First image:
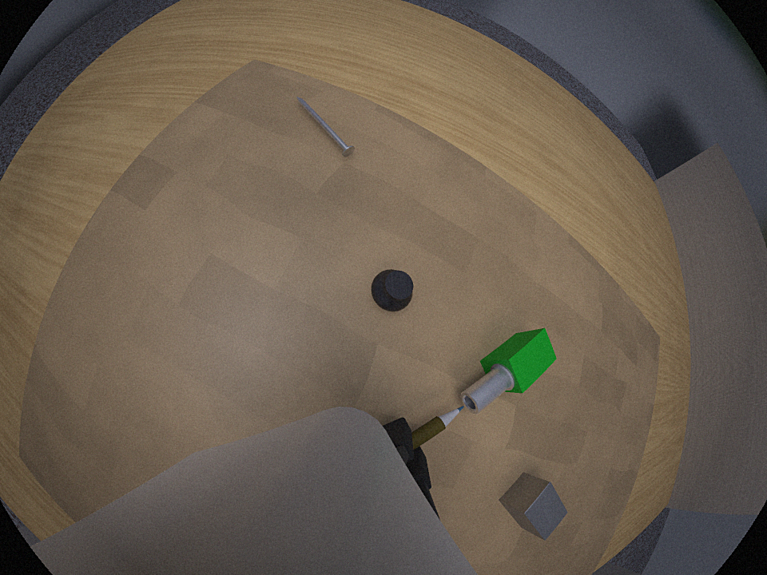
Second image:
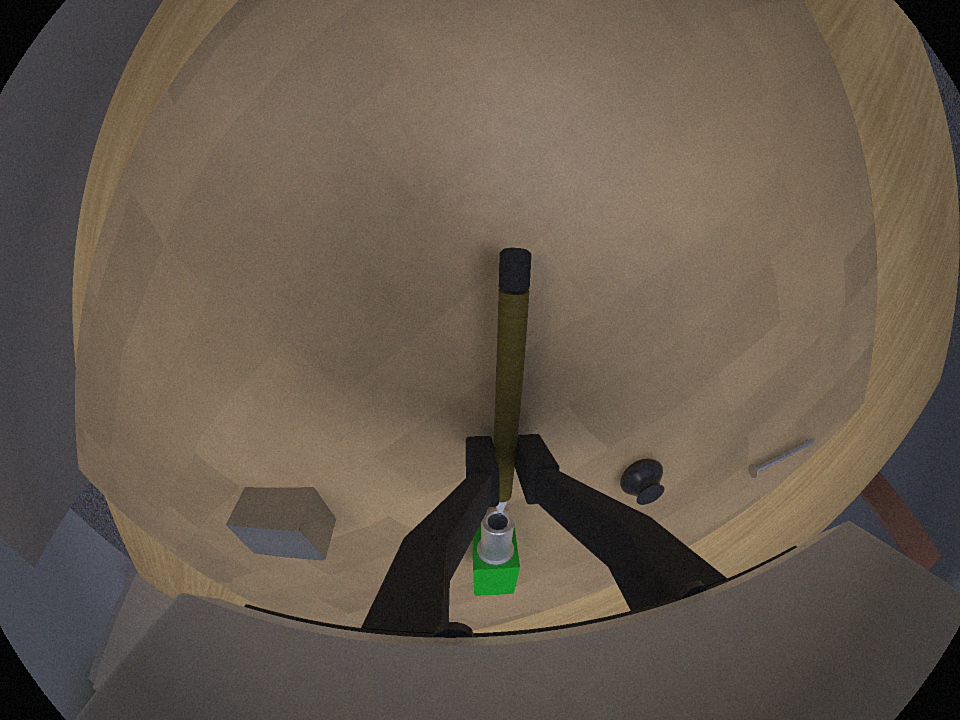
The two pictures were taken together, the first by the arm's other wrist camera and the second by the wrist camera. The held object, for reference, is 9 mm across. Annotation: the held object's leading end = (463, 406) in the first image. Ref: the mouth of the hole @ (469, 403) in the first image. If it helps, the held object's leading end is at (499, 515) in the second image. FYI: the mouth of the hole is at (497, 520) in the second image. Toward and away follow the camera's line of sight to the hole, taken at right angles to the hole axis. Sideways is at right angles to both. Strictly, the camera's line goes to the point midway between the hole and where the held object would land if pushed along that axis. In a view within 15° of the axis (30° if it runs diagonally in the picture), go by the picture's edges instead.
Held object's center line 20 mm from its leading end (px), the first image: (435, 425)
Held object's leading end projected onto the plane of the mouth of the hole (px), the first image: (468, 402)
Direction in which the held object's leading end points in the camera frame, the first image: [0.85, -0.38, 0.36]
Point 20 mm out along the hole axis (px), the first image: (442, 422)
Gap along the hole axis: 4.1 mm
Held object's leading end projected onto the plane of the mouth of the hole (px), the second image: (499, 520)
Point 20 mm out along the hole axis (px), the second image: (499, 495)

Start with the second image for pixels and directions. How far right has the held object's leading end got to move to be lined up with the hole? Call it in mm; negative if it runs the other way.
-0.7

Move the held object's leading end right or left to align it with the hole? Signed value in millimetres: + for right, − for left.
-0.7
